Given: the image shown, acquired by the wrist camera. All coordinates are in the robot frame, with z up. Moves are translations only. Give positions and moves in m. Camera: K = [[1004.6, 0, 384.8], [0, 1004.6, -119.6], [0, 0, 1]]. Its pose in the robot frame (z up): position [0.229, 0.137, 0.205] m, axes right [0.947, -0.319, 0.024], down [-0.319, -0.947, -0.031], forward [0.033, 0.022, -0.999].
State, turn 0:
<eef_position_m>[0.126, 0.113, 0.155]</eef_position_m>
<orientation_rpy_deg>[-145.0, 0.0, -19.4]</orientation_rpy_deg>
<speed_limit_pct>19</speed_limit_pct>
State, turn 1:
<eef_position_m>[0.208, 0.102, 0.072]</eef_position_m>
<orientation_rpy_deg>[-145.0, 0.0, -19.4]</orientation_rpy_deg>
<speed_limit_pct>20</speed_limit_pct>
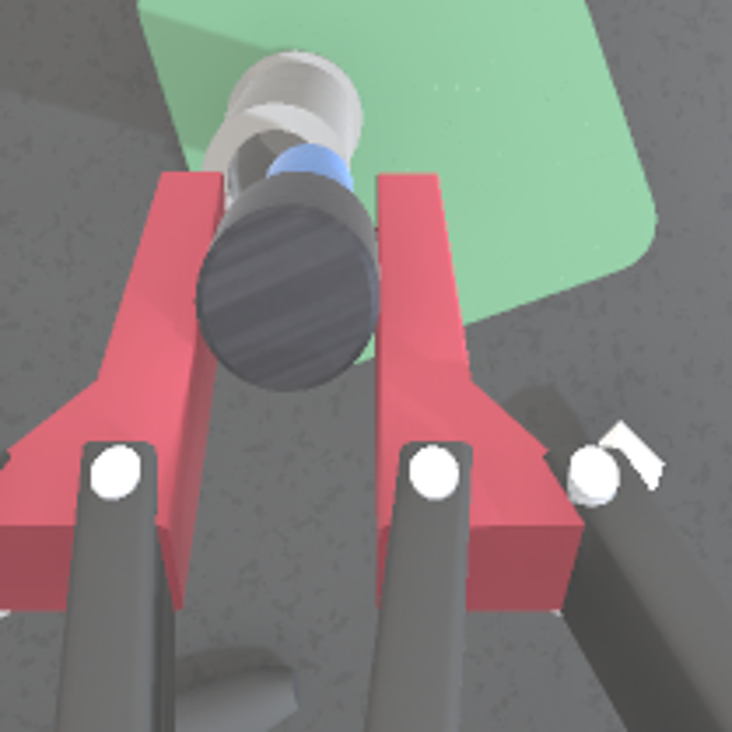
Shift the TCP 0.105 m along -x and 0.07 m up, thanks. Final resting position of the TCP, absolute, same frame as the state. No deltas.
[0.103, 0.102, 0.142]

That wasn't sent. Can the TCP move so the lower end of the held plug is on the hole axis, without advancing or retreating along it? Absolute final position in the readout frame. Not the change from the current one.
[0.203, 0.104, 0.072]
